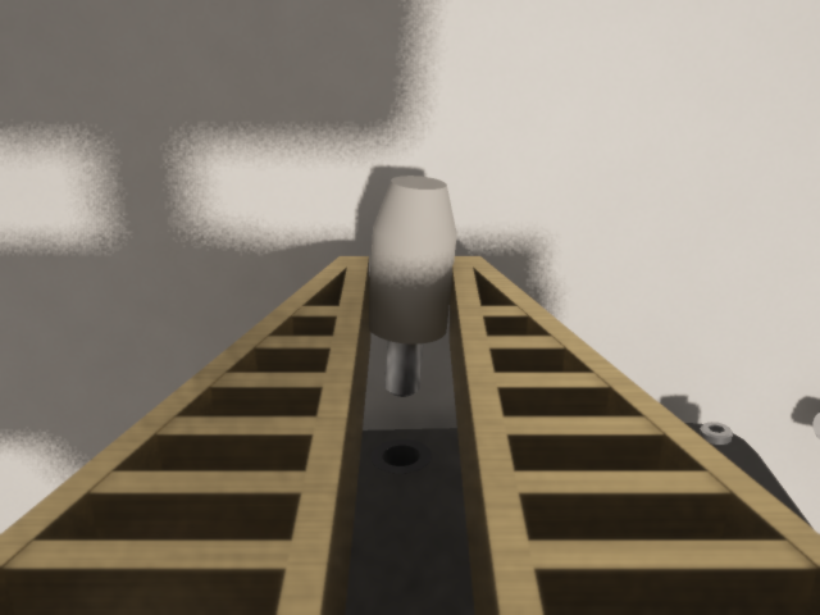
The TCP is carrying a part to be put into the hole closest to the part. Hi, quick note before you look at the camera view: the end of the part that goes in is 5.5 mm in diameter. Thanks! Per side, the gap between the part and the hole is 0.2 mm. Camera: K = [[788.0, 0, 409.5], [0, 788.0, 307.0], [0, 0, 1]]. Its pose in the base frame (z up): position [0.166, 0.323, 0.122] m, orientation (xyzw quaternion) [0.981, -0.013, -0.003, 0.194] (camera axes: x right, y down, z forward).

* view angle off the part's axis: 61°
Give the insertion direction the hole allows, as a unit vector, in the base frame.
[0.00, -1.00, 0.00]
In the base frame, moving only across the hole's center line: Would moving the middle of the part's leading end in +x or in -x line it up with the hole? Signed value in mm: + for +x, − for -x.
-0.3
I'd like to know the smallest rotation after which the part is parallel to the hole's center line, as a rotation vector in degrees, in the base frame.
[0, 0, 6]
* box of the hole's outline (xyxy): [382, 445, 420, 466]
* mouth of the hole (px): (401, 455)
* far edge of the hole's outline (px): (400, 445)
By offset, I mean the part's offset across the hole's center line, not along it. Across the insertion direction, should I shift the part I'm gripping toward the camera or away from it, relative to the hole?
I should shift it toward the camera.
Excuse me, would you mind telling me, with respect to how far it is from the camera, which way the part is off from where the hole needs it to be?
Too far from the camera
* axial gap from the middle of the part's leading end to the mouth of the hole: 9.7 mm
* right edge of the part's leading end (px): (413, 391)
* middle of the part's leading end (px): (401, 390)
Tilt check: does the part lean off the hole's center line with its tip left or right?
left
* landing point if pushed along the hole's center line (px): (403, 444)
